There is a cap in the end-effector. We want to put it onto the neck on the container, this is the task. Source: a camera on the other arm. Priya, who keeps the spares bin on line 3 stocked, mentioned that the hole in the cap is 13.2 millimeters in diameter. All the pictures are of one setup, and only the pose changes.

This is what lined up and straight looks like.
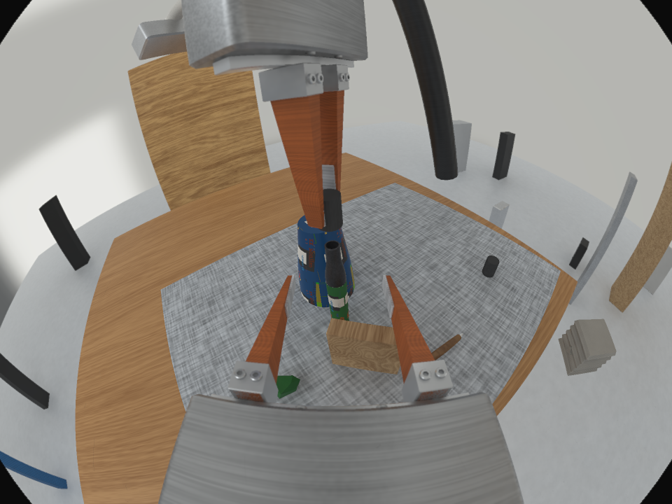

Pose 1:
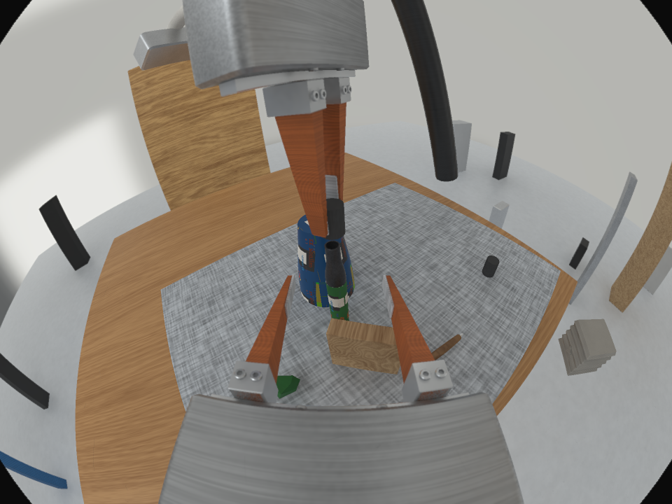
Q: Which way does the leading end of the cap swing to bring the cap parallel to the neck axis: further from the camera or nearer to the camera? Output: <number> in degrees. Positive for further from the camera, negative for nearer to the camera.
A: 1
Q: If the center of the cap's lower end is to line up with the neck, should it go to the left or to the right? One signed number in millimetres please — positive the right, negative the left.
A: -1
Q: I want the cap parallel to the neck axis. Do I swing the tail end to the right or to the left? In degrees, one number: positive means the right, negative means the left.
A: -1
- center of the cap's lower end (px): [332, 232]
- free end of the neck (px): [332, 244]
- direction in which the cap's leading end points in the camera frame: [0.06, 0.78, 0.62]

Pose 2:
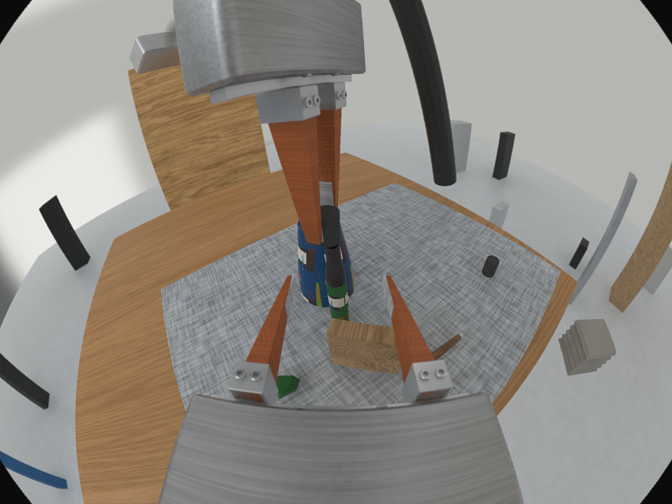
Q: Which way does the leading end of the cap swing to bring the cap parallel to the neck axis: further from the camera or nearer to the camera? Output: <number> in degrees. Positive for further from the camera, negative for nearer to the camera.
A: 0
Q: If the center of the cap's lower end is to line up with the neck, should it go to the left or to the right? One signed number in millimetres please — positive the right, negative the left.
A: 3
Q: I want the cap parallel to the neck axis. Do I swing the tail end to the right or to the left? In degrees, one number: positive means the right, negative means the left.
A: -3
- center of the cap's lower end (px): [327, 239]
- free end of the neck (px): [332, 244]
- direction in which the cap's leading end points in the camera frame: [0.02, 0.77, 0.63]

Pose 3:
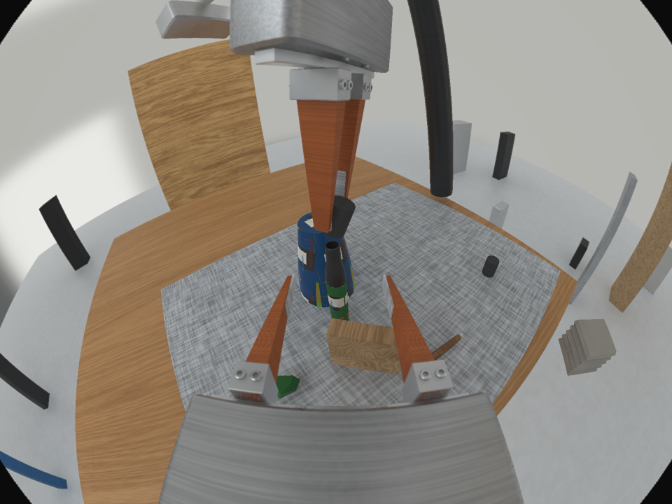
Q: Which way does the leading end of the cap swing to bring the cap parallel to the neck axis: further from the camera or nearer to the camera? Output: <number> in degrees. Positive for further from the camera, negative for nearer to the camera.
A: -3
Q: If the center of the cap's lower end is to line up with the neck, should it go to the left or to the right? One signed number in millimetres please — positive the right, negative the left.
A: -1
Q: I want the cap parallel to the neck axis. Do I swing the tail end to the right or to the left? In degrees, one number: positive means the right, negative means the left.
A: -21
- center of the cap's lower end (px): [332, 230]
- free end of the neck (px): [332, 244]
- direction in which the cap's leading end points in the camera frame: [-0.30, 0.72, 0.62]

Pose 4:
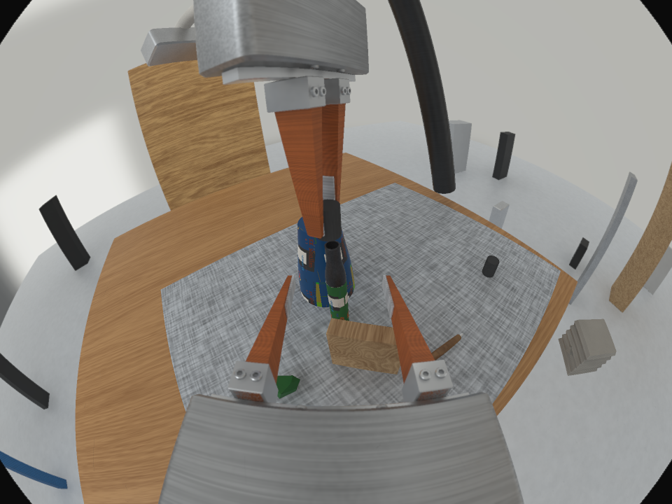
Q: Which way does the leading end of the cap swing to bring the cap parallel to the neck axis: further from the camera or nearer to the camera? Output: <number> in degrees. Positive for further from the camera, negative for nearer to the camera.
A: 3
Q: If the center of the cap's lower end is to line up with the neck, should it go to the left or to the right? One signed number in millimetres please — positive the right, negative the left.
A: 2
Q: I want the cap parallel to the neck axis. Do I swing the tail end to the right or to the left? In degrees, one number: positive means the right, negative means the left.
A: -1
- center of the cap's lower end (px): [328, 234]
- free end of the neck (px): [332, 244]
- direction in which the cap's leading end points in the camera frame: [0.06, 0.80, 0.59]

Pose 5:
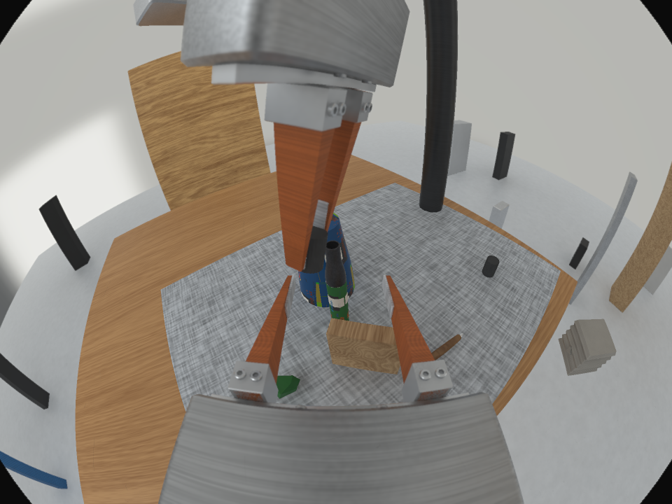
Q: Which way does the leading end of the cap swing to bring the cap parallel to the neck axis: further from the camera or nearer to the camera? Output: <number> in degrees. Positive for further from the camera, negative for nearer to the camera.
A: 9
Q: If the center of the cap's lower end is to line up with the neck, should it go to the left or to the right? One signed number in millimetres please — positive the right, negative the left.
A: 19
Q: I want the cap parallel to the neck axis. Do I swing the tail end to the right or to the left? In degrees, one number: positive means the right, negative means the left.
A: -14
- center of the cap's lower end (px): [308, 265]
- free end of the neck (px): [332, 244]
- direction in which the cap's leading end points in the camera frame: [-0.15, 0.86, 0.48]

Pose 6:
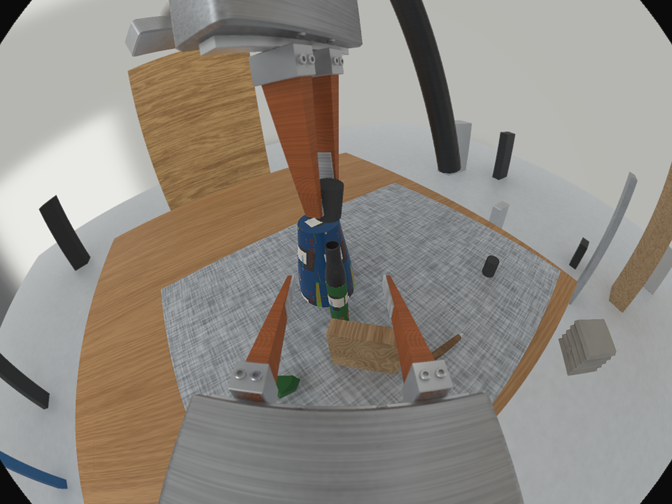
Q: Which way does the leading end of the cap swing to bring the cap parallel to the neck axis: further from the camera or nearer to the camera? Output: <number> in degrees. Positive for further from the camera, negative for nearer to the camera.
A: -2
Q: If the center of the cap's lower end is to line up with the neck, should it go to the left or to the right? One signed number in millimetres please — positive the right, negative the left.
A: 1
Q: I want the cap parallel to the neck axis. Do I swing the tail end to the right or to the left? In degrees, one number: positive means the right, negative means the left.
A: -8
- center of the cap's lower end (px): [327, 215]
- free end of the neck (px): [332, 244]
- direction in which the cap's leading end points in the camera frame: [-0.06, 0.75, 0.66]

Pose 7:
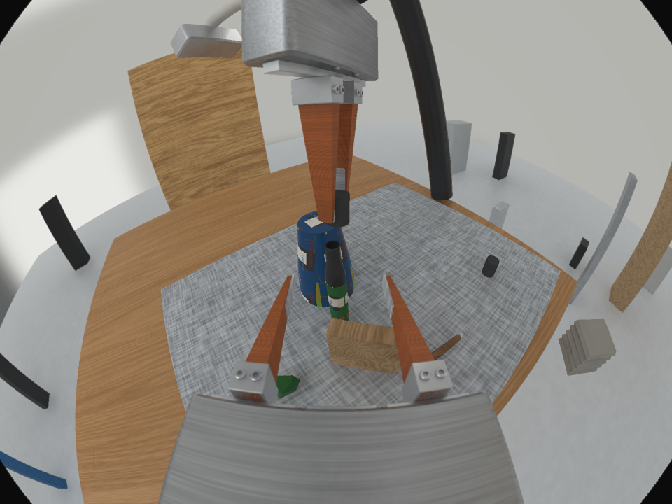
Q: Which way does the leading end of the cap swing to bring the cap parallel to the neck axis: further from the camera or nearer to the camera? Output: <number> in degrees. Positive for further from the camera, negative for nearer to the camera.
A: 6
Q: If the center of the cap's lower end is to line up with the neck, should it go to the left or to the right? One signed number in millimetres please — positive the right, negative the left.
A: -6
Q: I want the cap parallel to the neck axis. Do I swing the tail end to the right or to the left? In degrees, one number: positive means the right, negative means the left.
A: -4
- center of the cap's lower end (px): [337, 221]
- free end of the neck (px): [332, 244]
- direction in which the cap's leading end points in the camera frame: [0.02, 0.83, 0.56]
